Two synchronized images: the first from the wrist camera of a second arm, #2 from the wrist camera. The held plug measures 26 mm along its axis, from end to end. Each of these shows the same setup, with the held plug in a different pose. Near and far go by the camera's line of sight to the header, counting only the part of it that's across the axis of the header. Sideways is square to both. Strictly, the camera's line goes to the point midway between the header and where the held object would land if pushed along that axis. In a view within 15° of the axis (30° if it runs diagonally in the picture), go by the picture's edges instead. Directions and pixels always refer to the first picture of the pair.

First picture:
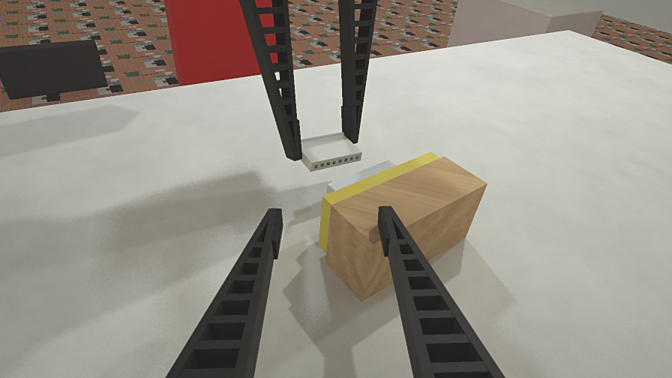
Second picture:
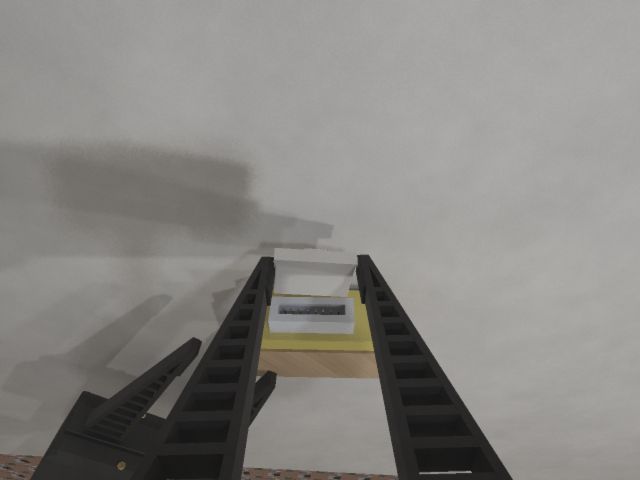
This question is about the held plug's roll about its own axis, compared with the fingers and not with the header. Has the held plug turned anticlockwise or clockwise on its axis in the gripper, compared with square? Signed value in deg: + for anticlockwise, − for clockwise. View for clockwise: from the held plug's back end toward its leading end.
0
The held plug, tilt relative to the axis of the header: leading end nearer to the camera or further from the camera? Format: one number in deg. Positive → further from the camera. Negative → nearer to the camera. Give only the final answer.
-4
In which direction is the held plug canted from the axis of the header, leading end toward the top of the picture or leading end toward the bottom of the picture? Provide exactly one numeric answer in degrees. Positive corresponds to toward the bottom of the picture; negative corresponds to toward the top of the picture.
+5
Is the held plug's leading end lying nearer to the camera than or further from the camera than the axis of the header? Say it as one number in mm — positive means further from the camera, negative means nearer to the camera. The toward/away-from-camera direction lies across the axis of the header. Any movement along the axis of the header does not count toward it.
-2
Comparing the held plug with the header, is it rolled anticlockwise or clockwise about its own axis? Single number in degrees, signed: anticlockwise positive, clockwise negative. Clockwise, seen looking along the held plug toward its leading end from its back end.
+3
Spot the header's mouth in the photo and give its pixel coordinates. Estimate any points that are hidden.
(357, 182)
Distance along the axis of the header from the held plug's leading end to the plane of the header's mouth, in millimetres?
20 mm

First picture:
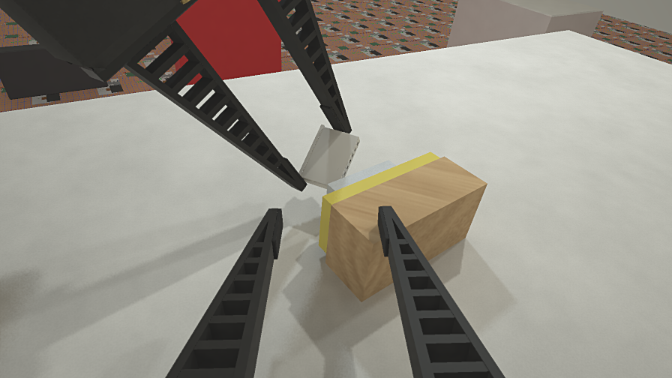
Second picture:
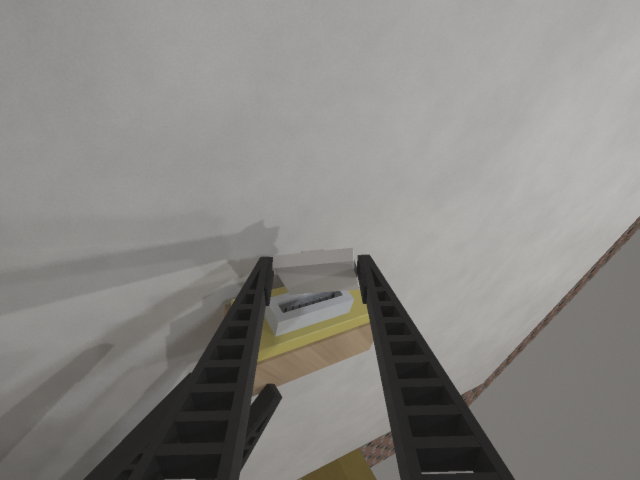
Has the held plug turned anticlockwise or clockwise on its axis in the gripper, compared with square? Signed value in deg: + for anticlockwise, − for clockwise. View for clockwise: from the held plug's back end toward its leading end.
-4
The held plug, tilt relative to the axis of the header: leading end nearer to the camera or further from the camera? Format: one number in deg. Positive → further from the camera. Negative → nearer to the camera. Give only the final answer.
+20
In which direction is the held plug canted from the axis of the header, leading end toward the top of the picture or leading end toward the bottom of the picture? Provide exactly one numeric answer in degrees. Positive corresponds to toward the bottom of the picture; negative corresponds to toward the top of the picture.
-21
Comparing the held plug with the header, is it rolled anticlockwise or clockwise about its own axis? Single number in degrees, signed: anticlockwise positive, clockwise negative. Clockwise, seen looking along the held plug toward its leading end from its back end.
-33
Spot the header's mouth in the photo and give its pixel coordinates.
(357, 182)
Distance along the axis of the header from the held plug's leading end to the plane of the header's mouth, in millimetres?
13 mm

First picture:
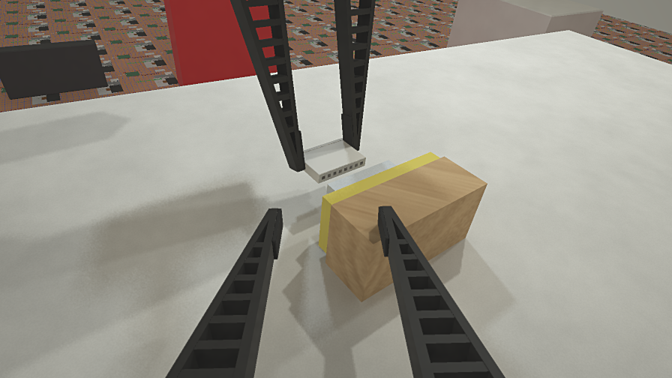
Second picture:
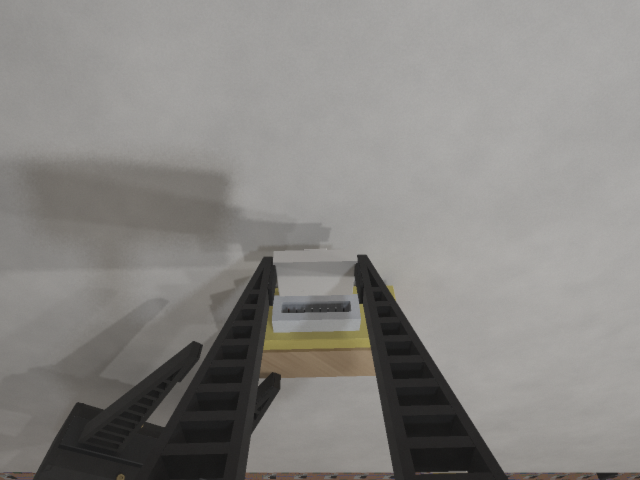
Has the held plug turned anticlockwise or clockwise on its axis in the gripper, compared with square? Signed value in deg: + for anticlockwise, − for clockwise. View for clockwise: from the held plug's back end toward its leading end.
0
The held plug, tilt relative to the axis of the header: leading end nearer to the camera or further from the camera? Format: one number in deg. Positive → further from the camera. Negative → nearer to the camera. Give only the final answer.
0
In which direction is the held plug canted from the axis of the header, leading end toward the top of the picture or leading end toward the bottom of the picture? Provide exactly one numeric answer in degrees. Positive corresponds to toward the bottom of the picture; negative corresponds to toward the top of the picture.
0
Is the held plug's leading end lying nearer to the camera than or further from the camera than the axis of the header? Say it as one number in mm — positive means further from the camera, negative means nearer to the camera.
0
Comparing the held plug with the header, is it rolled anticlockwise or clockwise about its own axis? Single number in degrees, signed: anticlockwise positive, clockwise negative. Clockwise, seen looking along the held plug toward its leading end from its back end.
0
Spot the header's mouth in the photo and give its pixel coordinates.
(357, 182)
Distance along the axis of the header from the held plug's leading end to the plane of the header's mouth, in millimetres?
14 mm

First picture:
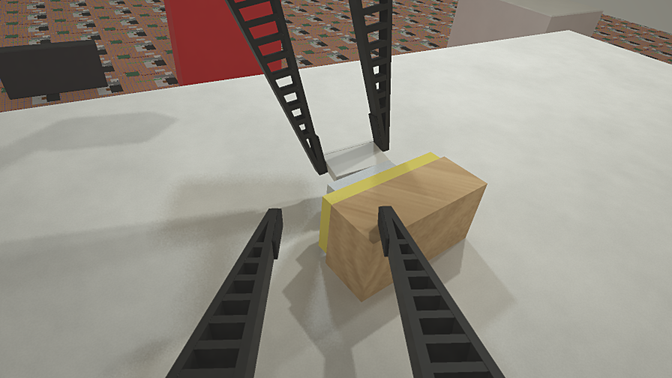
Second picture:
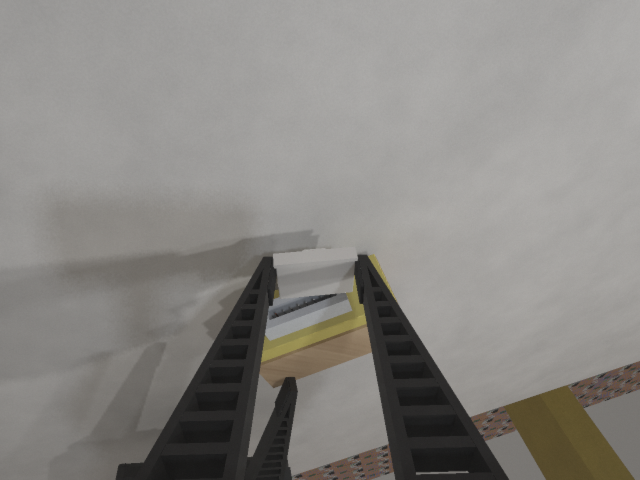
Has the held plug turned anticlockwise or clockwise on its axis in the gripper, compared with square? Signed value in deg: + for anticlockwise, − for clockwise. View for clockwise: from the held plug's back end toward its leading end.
+5
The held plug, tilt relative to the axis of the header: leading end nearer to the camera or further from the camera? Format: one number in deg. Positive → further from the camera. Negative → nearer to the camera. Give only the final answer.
-11
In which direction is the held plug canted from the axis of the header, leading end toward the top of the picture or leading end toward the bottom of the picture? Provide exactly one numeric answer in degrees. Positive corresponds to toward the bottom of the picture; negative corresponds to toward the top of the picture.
+10
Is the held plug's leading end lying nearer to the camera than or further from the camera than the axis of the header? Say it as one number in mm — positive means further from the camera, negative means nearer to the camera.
+7
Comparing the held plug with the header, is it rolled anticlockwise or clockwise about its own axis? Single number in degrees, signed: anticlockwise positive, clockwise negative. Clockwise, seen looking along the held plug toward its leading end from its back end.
-8
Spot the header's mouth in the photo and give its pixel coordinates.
(357, 182)
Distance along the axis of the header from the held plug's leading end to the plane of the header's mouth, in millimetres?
5 mm

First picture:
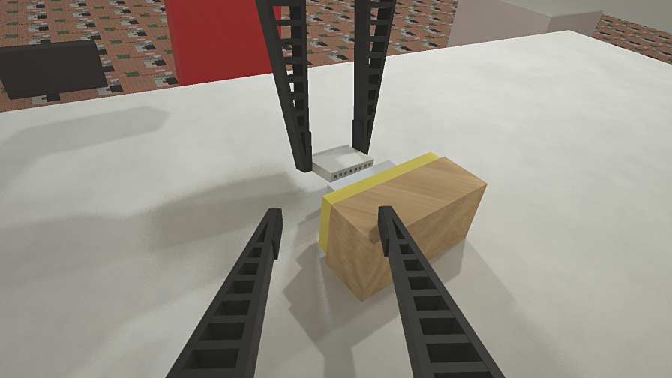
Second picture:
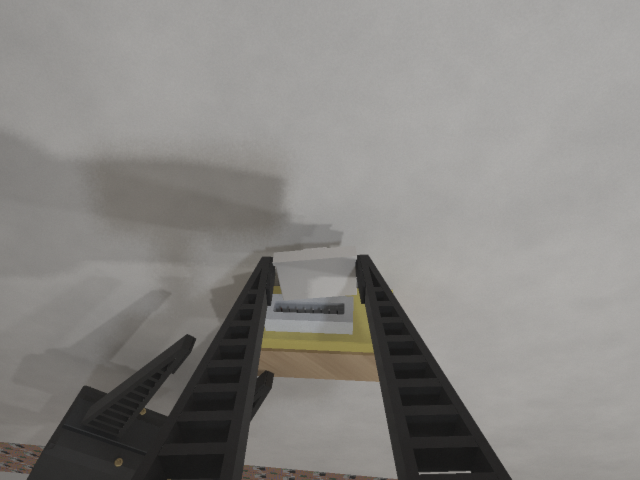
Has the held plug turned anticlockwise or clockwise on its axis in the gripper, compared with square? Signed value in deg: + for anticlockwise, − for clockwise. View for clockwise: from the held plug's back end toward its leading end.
0
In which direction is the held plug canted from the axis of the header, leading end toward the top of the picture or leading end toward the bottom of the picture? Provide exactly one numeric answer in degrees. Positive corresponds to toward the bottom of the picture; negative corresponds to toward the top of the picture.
-7
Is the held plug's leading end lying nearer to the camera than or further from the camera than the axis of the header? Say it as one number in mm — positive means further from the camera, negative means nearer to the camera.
+5
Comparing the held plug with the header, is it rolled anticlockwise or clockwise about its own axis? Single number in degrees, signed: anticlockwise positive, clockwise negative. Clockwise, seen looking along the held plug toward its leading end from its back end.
+5
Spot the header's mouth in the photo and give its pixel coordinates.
(357, 182)
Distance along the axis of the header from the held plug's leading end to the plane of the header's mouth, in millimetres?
12 mm

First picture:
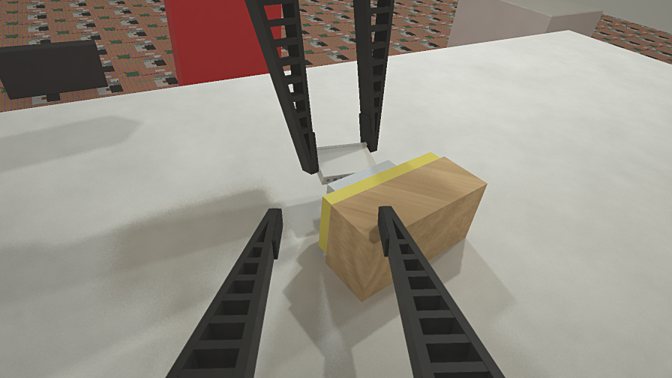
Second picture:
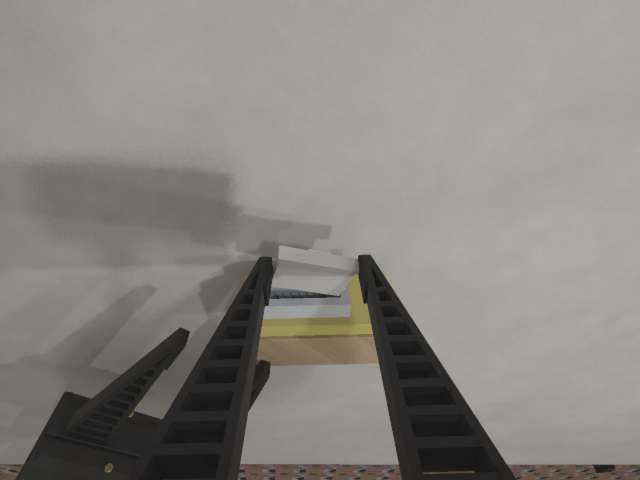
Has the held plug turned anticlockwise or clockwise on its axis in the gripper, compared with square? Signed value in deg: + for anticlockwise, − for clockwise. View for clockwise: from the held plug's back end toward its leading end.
-1
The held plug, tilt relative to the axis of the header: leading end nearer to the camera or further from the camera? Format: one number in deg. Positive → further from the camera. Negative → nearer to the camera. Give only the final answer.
-6
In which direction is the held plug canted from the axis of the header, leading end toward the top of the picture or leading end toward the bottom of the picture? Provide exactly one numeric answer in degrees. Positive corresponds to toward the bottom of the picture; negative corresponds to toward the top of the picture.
+18
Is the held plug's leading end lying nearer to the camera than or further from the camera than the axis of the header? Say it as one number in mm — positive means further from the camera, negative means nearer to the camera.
0
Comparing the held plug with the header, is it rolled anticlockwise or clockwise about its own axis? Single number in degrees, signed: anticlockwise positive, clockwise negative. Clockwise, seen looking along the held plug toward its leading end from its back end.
0
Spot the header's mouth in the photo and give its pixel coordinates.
(357, 182)
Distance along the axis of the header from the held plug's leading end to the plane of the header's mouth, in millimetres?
6 mm
